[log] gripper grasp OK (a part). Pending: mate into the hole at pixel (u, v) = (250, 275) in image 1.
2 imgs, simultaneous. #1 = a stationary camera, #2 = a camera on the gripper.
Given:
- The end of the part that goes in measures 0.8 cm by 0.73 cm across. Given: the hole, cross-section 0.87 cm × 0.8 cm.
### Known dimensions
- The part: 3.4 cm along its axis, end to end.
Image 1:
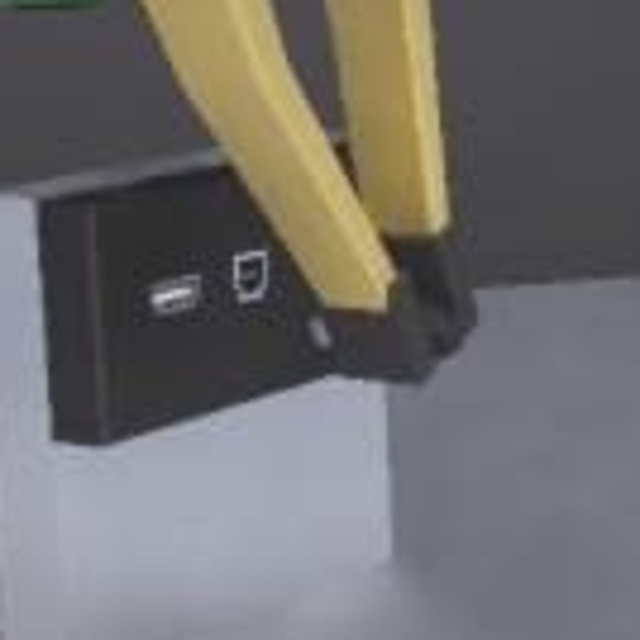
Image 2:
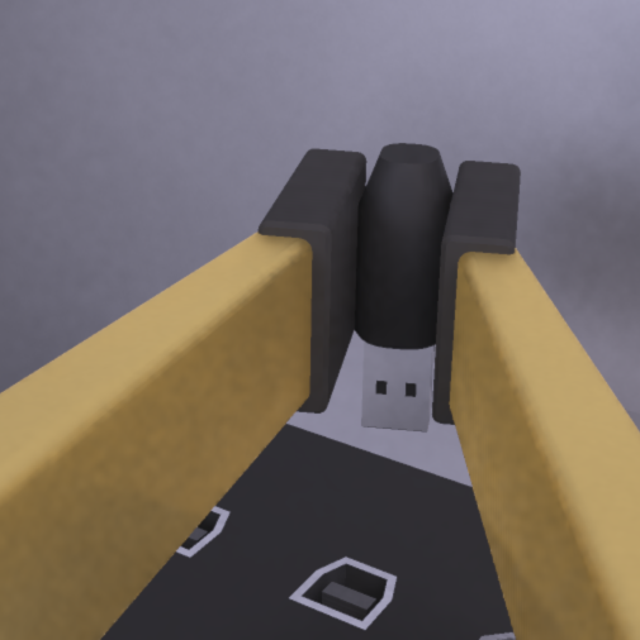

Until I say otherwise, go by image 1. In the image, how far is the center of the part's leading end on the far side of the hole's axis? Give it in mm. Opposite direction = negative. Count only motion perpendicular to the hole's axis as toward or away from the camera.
2
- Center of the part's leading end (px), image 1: [323, 325]

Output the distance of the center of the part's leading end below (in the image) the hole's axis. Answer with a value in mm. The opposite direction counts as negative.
9

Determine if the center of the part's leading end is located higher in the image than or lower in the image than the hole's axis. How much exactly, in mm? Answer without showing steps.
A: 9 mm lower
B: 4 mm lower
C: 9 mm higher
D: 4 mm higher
A
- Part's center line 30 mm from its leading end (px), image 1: [438, 335]
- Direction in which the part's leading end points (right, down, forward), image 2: [-0.06, 0.94, 0.33]
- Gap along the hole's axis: 20 mm
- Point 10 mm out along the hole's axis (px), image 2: [351, 520]
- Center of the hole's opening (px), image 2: [349, 589]
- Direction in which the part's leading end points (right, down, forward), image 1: [-0.78, -0.10, 0.61]

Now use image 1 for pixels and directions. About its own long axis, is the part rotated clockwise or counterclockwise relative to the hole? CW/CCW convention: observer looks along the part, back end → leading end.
Counterclockwise

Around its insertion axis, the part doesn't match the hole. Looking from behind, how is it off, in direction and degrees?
Counter-clockwise by 23°
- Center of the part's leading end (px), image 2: [397, 414]
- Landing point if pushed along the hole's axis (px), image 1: [251, 318]
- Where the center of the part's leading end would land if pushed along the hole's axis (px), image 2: [391, 548]

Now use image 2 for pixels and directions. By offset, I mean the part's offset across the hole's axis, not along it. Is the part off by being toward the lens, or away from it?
Away from the lens, 8 mm.

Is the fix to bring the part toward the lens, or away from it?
Toward the lens, 8 mm.
